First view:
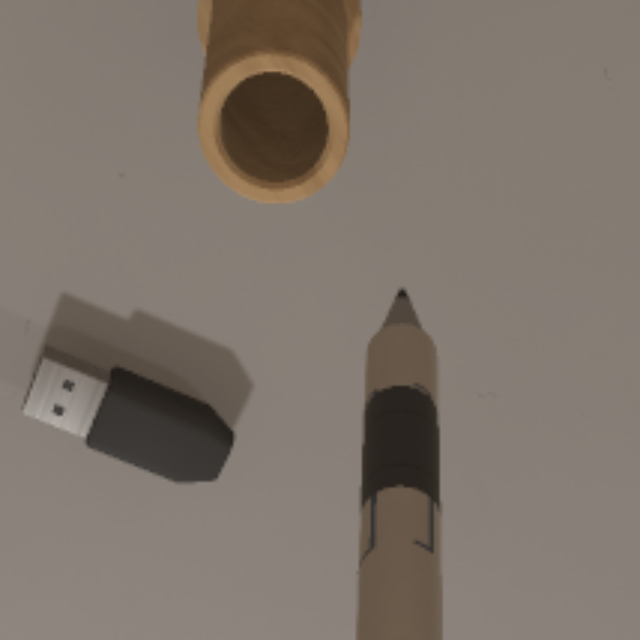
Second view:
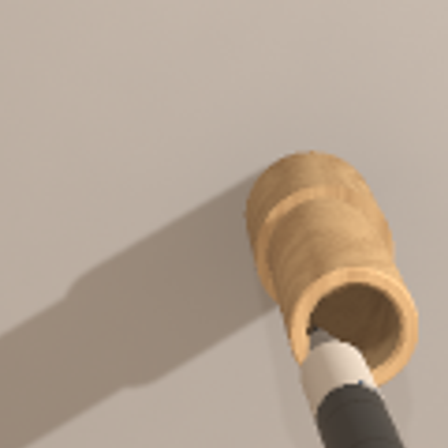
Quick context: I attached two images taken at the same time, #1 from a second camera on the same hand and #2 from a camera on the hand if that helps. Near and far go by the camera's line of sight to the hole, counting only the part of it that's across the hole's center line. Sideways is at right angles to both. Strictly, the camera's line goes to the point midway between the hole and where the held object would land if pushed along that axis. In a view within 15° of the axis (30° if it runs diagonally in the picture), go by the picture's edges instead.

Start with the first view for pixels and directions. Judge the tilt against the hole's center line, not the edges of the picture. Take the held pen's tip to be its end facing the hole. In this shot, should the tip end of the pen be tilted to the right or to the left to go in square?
It should be tilted to the left.

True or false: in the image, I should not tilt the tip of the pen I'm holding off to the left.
False

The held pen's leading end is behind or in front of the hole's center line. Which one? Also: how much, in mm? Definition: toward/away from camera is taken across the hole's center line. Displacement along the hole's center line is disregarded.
4.8 mm behind

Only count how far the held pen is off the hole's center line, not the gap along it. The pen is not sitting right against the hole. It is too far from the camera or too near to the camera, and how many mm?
Too far from the camera, by 4.8 mm.

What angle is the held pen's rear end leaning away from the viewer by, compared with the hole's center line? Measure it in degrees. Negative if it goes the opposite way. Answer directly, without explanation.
1
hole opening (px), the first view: [273, 130]
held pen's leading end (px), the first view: [402, 291]
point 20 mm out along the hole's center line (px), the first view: [270, 197]
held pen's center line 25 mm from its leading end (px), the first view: [401, 404]
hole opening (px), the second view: [354, 331]
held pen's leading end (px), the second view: [314, 328]
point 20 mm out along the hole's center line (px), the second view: [373, 382]
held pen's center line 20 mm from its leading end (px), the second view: [339, 389]
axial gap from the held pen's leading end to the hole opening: 33.9 mm
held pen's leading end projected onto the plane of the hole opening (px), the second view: [289, 247]
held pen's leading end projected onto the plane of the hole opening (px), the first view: [394, 169]
